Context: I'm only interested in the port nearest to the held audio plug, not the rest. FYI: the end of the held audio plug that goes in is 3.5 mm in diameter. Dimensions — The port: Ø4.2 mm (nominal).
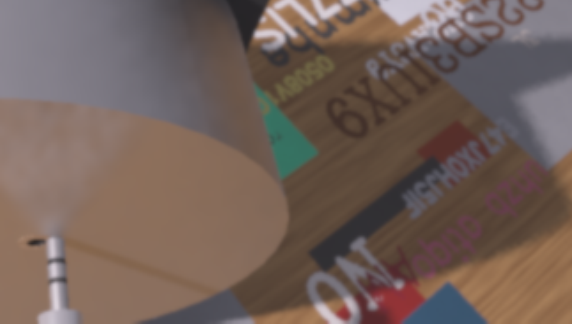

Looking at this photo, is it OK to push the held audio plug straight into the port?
No. Shift the held audio plug 0.4 cm to the left and 0.2 cm away from the viewer. Then slide it straight in.
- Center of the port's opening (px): (37, 242)
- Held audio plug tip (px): (55, 238)
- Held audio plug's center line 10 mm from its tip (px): (58, 292)
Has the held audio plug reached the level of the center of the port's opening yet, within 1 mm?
Yes
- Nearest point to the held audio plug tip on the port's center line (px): (37, 243)
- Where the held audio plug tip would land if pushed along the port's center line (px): (55, 237)
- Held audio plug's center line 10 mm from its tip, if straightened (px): (58, 292)
